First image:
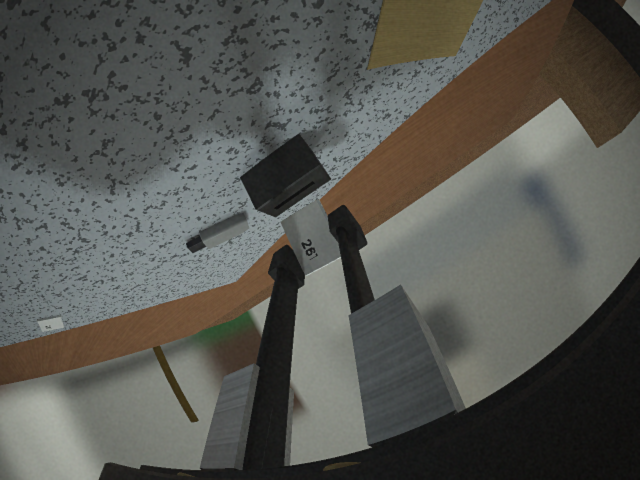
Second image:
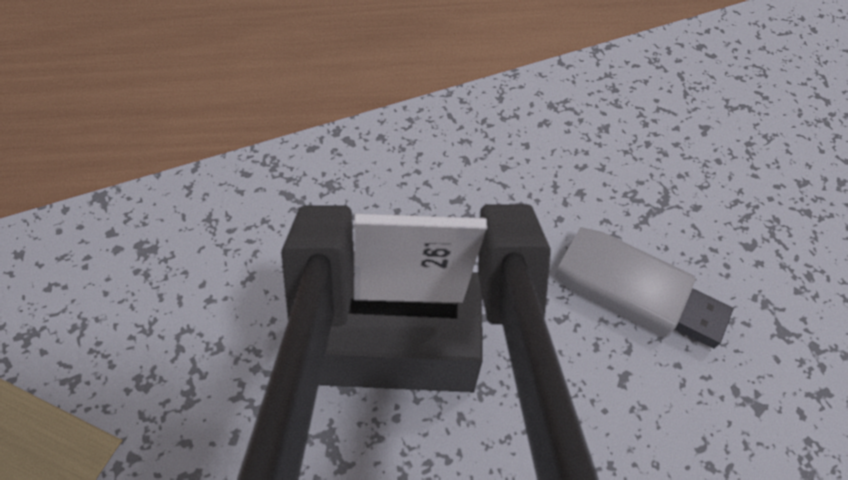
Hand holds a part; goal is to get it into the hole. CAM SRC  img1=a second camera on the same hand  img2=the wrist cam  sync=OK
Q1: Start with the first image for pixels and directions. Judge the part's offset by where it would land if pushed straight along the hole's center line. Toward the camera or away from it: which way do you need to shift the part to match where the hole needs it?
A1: Away
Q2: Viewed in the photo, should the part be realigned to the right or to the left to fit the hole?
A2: Right
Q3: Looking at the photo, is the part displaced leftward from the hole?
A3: Yes
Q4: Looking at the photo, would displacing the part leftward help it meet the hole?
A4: No
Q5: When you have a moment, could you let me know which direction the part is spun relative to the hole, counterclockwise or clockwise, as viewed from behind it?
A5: Counterclockwise
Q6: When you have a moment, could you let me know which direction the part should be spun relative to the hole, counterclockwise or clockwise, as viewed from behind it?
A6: Clockwise
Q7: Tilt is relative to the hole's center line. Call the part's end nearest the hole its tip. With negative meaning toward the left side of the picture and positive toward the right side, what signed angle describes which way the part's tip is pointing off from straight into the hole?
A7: +4°
